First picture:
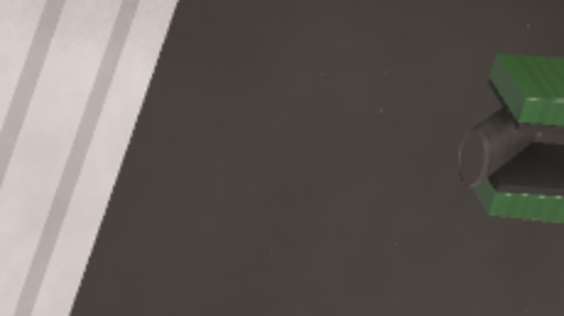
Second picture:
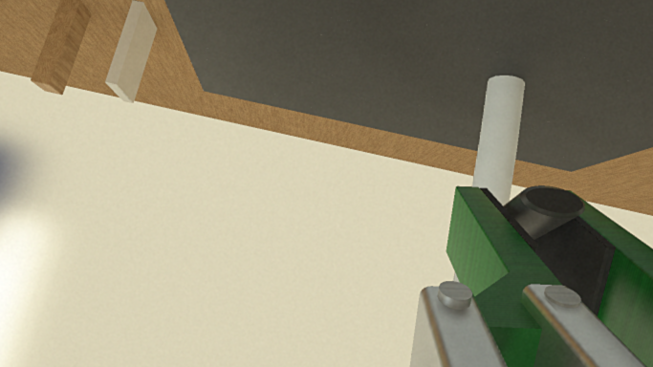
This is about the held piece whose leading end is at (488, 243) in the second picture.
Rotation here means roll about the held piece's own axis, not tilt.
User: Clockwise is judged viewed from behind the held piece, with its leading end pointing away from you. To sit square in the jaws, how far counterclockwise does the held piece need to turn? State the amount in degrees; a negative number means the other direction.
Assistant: +8
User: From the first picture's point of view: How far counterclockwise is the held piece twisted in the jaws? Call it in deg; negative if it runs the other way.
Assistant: +8
